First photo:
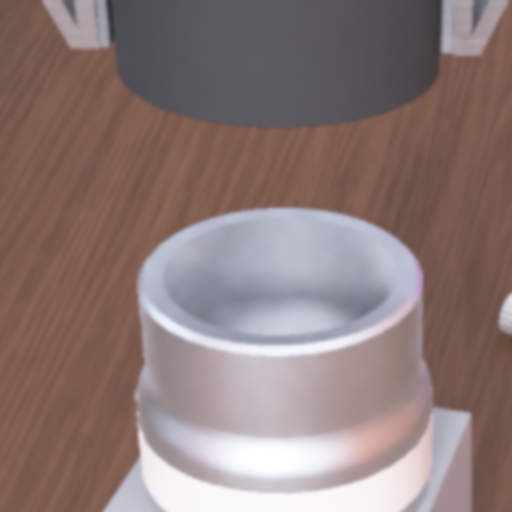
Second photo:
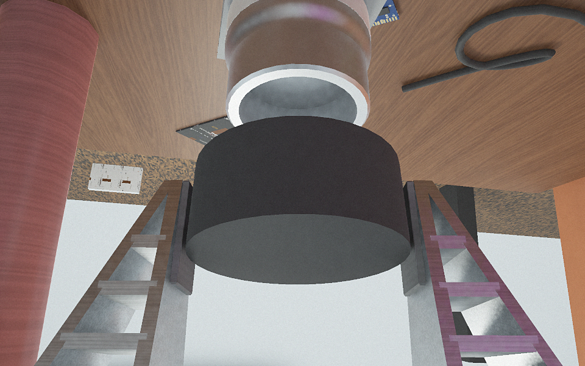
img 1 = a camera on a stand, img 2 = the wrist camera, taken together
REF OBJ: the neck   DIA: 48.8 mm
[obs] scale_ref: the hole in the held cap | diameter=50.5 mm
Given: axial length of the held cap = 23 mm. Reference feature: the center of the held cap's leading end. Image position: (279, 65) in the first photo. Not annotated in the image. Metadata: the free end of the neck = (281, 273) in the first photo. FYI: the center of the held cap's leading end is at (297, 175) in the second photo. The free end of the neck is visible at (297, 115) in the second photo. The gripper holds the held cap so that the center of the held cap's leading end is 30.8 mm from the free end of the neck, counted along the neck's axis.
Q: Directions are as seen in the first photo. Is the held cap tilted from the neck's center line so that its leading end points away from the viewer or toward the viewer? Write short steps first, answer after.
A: If it were straight, the held cap would be seen about 67° from end-on
It's seen about 69° from end-on
Its tail end leans 69 - 67 = 2° away from the viewer, so its leading end points toward the viewer
Final answer: Toward

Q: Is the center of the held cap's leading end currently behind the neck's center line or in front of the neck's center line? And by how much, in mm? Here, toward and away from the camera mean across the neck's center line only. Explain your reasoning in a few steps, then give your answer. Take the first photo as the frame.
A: The first photo: leading end at (279, 65), neck at (281, 273)
The second photo: leading end at (297, 175), neck at (297, 115)
Let g be the gap along the axis, d the offset away from the first photo's camera, and s the offset to the right in the first photo
s ≈ 1.0 mm
In the first photo it looks 34.8 mm out along the axis: 0.87 g + 0.5 d = 34.8
In the second photo it looks 16.1 mm out along the axis: 0.82 g - 0.56 d - 0.04 s = 16.1
Solving: g = 30.7 mm, d = 16.2 mm
Final answer: 16.2 mm behind
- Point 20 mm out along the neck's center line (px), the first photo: (277, 167)
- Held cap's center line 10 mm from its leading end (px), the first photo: (278, 6)
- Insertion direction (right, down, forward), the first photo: [-0.03, 0.80, 0.60]
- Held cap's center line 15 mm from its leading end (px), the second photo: (297, 227)
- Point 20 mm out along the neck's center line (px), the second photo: (297, 167)
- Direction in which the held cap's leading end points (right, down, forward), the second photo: [0.00, -0.89, 0.46]
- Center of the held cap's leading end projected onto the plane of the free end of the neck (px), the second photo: (297, 84)
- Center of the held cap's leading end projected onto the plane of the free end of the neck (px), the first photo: (285, 226)
